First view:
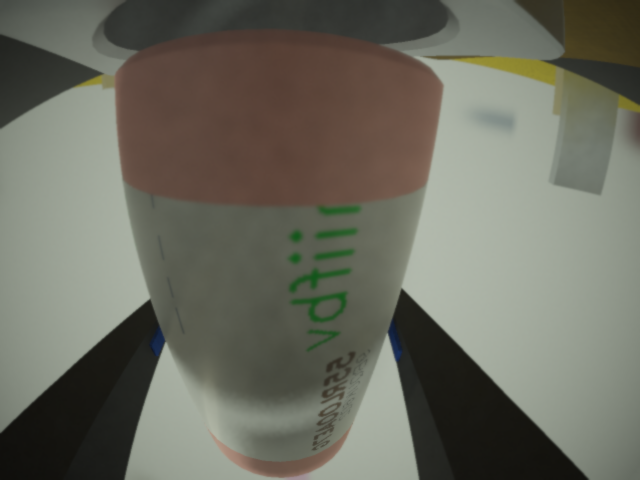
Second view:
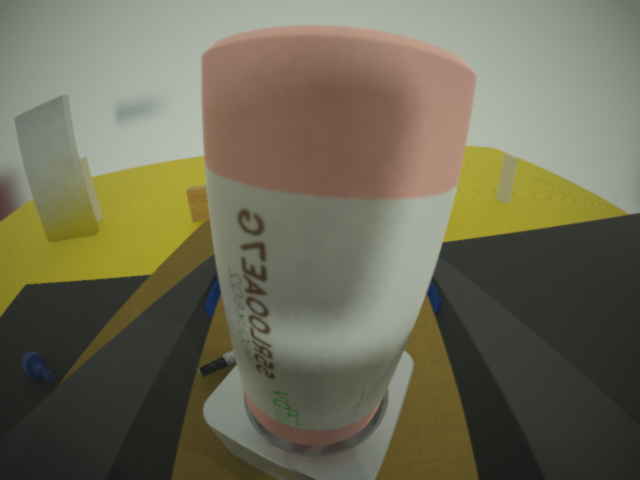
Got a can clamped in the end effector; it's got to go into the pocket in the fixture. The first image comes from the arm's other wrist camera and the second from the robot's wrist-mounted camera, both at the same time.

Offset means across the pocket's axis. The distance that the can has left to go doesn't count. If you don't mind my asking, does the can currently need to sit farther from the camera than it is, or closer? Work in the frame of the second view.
farther

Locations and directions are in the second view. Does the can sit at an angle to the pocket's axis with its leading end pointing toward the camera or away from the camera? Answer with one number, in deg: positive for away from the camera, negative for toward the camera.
0

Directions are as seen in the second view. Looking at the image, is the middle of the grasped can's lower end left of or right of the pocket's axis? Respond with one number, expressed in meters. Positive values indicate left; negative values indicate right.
+0.001

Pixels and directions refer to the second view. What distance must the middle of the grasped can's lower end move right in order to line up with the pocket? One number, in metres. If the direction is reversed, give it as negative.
+0.001

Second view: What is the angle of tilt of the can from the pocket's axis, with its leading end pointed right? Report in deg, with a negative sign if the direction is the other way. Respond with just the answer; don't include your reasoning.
-4

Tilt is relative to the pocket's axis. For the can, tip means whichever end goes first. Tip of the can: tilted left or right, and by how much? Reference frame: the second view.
Left by 4°
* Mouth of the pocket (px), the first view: (275, 33)
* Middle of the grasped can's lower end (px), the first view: (280, 61)
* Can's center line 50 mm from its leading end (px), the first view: (274, 268)
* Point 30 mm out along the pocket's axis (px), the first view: (279, 167)
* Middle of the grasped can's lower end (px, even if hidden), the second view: (313, 384)
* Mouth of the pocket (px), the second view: (315, 389)
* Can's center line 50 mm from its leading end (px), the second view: (319, 311)
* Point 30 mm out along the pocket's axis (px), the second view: (314, 353)
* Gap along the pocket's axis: 0.007 m
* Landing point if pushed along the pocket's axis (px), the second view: (313, 391)
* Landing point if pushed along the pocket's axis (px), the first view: (280, 32)

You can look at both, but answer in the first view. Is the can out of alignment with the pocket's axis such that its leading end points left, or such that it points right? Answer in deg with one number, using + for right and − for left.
+4

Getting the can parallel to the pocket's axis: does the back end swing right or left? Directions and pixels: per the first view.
Right

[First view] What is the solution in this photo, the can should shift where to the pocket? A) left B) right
A

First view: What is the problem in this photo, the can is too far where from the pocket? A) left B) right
B
